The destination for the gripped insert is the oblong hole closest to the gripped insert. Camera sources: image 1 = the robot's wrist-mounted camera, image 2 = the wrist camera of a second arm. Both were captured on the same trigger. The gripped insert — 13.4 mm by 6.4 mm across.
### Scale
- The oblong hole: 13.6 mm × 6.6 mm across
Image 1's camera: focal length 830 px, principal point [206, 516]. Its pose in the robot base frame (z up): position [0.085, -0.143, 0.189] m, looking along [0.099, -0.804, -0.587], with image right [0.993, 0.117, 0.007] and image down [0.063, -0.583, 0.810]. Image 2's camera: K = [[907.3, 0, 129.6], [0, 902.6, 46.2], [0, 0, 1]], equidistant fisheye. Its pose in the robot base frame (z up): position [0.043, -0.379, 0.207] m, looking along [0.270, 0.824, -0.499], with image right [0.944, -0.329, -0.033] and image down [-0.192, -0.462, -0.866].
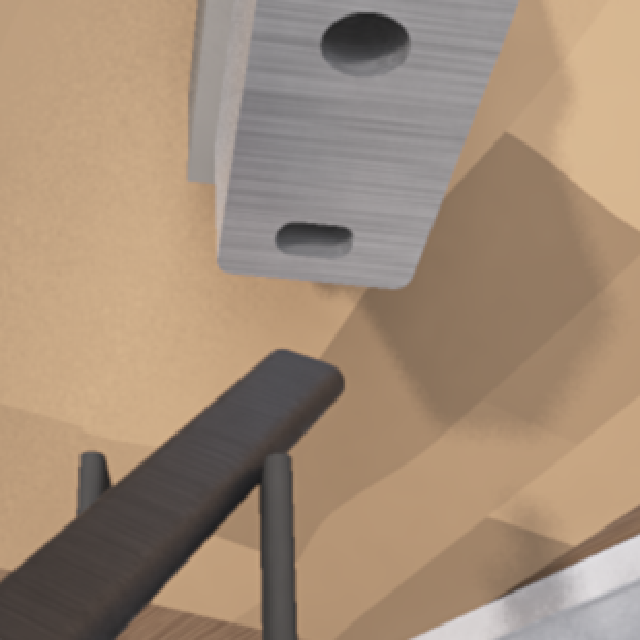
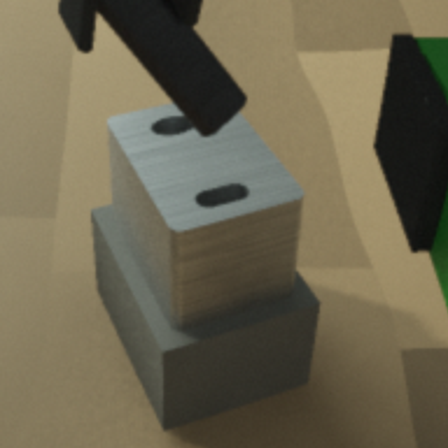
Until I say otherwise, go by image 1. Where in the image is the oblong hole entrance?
[314, 240]
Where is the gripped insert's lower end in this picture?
[307, 372]
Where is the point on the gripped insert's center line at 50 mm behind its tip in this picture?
[129, 542]
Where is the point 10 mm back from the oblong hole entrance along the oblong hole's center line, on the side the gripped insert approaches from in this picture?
[319, 278]
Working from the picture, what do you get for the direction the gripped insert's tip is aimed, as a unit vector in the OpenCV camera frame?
[0.49, -0.50, 0.71]
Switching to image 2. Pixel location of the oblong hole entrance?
[222, 195]
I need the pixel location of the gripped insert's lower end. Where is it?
[225, 117]
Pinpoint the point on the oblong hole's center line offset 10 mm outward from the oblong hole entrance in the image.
[223, 162]
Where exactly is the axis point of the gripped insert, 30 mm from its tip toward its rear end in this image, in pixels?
[144, 17]
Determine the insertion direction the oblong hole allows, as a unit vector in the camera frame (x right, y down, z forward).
[0.03, 0.87, 0.50]
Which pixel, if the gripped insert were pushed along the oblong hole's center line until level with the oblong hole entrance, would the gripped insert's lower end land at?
[222, 210]
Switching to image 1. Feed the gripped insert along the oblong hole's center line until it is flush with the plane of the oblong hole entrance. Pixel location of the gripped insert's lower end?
[295, 264]
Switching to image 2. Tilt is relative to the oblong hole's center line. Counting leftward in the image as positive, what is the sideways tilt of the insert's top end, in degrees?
35°
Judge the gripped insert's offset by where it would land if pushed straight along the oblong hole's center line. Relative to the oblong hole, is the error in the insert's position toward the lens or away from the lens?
Toward the lens
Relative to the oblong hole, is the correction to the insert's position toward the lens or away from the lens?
Away from the lens
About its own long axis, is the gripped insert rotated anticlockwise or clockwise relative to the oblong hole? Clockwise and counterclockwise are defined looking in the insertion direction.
anticlockwise
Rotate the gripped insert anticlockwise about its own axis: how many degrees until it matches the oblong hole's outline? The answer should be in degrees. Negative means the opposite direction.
-5
